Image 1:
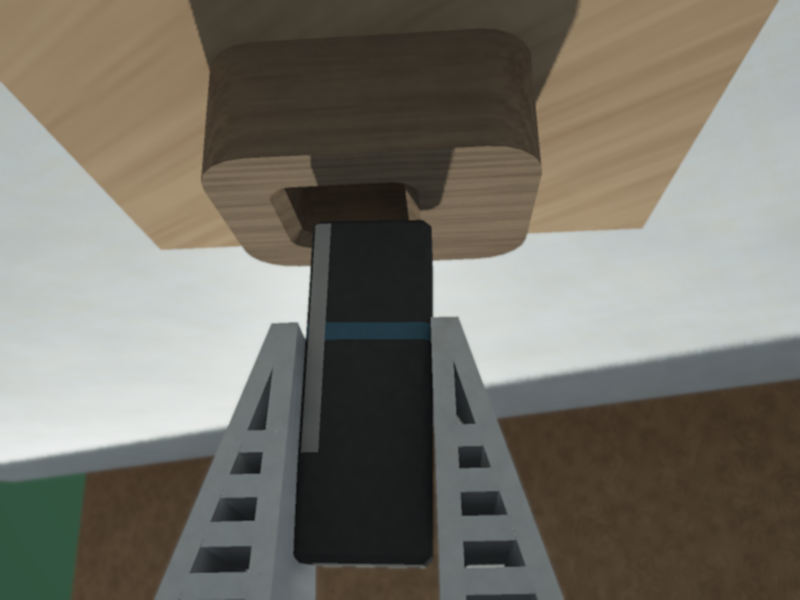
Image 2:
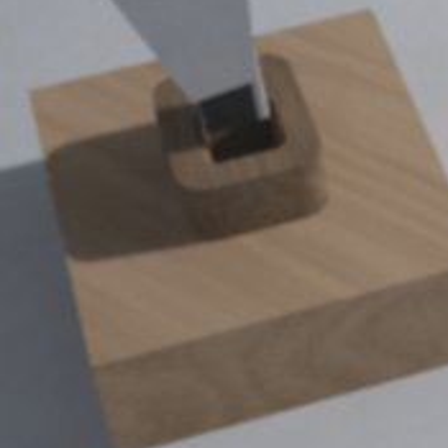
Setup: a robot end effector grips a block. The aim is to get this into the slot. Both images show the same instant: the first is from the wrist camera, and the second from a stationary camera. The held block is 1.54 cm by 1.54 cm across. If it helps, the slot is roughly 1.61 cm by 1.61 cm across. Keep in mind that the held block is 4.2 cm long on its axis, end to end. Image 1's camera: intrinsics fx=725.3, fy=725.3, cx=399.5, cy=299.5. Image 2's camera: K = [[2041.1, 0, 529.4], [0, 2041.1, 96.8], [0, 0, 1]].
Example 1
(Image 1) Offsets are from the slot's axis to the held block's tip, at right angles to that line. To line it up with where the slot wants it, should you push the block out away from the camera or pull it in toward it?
Push out
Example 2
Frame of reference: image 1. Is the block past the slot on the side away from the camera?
No
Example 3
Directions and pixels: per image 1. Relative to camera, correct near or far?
Far
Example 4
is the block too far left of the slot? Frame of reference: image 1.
no
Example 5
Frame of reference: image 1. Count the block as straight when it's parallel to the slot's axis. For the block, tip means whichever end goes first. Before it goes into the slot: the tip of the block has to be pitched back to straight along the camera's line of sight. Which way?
Toward the lens
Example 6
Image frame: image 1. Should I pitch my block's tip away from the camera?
No.
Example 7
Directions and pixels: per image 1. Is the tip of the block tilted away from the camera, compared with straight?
Yes
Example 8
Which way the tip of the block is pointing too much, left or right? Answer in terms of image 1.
It points too much to the right.
